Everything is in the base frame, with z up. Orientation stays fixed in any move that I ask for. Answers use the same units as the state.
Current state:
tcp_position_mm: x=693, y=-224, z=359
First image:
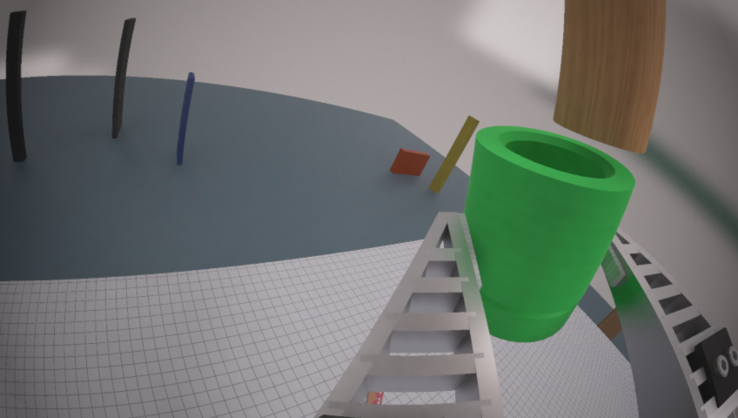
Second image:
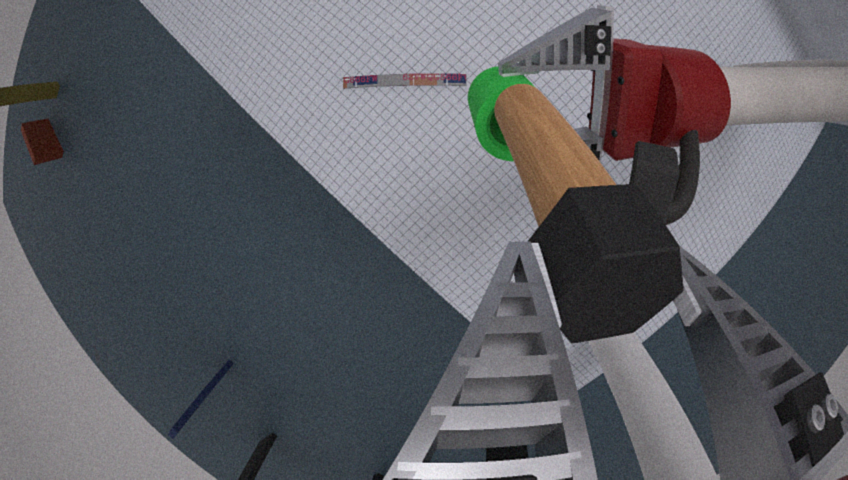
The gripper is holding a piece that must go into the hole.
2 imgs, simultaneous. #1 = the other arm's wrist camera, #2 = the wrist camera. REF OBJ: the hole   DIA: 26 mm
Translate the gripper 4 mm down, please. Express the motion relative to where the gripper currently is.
x=0, y=0, z=-4
